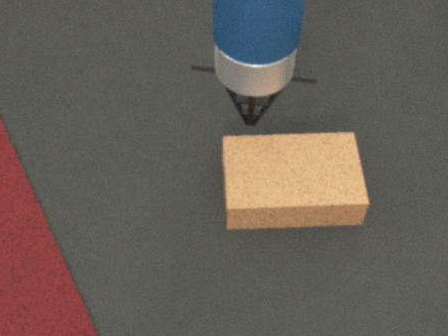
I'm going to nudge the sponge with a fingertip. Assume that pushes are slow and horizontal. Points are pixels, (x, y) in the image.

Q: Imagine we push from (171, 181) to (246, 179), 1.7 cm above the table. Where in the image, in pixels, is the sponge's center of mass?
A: (291, 179)

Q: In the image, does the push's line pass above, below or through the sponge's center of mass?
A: Through it

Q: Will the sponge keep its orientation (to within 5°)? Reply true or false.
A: true
